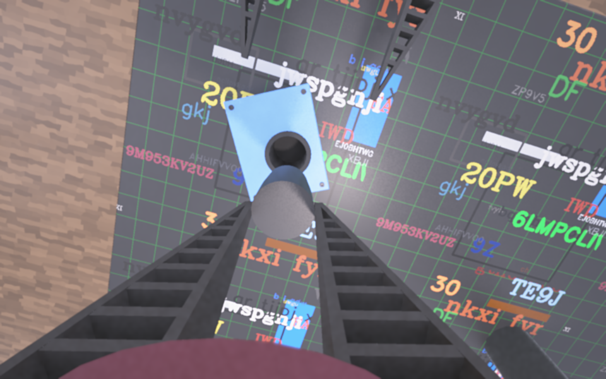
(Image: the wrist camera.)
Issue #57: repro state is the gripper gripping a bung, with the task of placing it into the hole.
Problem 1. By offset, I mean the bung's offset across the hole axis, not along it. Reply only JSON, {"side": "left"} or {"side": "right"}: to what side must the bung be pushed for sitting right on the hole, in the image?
{"side": "left"}
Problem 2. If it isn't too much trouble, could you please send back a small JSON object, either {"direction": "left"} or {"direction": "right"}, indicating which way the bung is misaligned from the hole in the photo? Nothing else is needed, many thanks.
{"direction": "right"}
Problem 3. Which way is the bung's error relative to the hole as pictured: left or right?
Right
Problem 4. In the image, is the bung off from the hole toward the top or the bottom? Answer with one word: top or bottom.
bottom
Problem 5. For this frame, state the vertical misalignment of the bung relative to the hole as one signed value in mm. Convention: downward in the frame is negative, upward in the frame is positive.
-6.2 mm
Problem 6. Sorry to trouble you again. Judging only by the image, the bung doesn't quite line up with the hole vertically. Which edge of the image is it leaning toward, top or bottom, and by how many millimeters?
Bottom, 6.2 mm
